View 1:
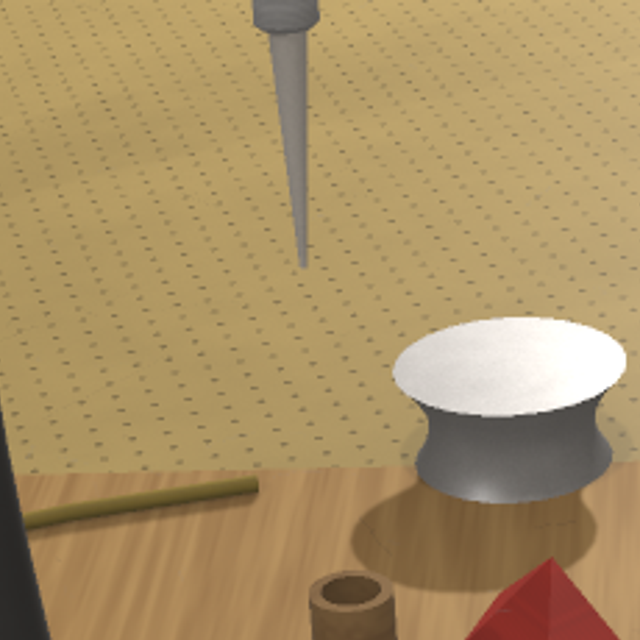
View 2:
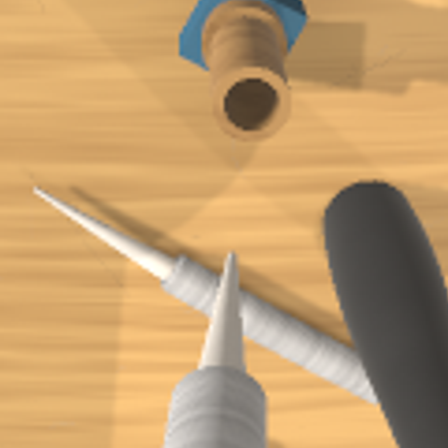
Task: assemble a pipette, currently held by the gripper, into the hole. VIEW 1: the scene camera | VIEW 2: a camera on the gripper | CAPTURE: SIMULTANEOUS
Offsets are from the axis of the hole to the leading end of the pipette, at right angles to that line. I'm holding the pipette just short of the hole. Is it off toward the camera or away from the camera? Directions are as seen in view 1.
It's off away from the camera.
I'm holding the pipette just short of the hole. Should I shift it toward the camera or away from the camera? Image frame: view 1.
I should shift it toward the camera.
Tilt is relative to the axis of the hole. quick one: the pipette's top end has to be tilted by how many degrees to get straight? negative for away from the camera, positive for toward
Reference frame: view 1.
+3°
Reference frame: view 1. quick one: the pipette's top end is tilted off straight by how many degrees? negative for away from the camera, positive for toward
-3°
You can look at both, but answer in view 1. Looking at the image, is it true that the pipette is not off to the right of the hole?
Yes
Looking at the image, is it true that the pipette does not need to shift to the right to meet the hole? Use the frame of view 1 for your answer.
No
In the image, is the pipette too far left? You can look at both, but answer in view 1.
Yes
